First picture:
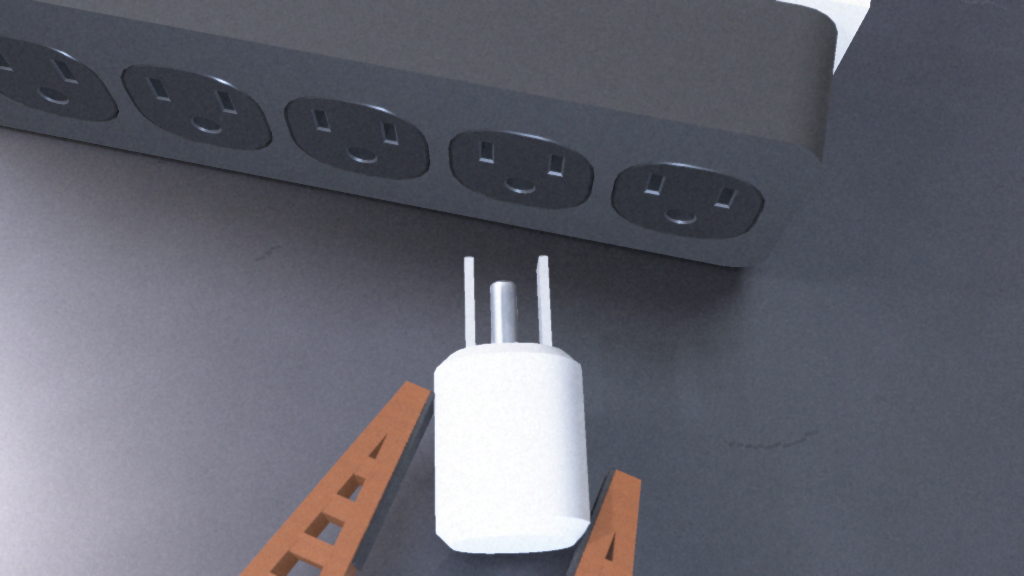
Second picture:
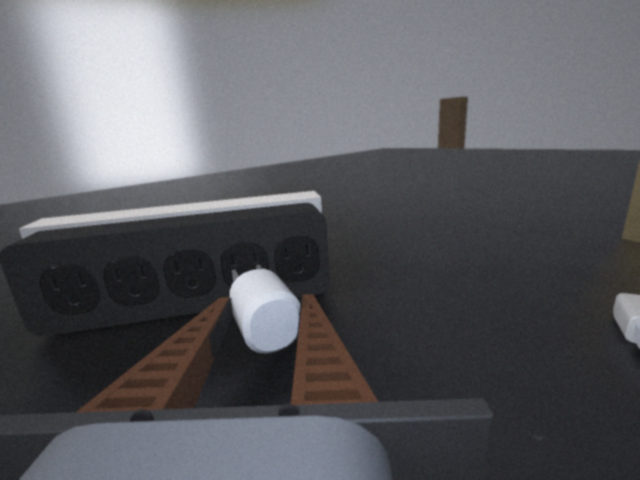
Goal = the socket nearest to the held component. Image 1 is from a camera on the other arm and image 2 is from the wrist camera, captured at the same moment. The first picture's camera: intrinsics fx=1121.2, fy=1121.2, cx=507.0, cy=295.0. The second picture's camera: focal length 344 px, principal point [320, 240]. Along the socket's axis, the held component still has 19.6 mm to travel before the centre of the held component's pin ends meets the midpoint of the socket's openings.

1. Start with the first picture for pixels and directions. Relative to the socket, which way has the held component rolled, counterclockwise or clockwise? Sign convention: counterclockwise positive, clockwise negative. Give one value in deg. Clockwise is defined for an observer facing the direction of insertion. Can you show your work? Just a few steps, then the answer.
Across its leading end, its midline runs from [464, 272] to [544, 271]
Matched to the socket, that would run from [464, 273] to [544, 271]
So it's rolled about 1° clockwise
So: -1

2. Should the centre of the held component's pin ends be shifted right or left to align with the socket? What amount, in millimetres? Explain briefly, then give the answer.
Leading end at [504, 272], socket at [520, 171]
Gap along the axis ≈ 19.6 mm
Pushed straight in, it lands at [525, 174]
Its miss has a component of 6.0 px right
Scale that way ≈ 5.46 px/mm
Offset = 6.0 / 5.46 = 1.1 mm
So: left, 1.1 mm

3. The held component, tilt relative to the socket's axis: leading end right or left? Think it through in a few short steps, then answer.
Leading end at [504, 272]
30 mm back along its center line: [509, 438]
If it were straight, that would be at [468, 434]
The difference has a component of 41.4 px right
At about 5.94 px/mm, that's 41.4 / 5.94 = 7.0 mm
Its back end leans asin(7.0 / 30) = 13° that way, so its leading end points left
So: left

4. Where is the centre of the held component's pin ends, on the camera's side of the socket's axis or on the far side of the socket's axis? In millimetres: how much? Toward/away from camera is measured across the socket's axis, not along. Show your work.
The first picture: leading end at [504, 272], socket at [520, 171]
The second picture: leading end at [247, 281], socket at [245, 266]
Let g be the gap along the axis, d the offset away from the first picture's camera, and s the offset to the right in the first picture
s ≈ 1.1 mm
In the first picture it looks 17.9 mm out along the axis: 0.9 g + 0.44 d = 17.9
In the second picture it looks 7.8 mm out along the axis: 0.37 g + 0.93 d - 0.07 s = 7.8
Solving: g = 19.6 mm, d = 0.7 mm
So: far side, 0.7 mm

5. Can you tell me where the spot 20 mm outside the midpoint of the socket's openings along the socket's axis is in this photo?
[498, 271]

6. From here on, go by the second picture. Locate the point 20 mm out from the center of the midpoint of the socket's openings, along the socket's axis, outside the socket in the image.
[245, 281]

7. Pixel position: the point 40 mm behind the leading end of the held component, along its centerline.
[269, 317]

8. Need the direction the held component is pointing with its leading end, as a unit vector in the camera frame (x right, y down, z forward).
[-0.42, -0.27, 0.87]

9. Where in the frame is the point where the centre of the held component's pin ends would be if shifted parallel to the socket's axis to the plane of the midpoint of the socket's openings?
[247, 267]

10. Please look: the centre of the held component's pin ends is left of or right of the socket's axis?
right

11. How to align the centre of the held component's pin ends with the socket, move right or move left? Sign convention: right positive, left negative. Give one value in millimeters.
-1.1

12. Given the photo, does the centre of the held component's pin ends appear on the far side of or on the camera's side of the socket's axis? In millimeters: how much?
far side, 0.6 mm
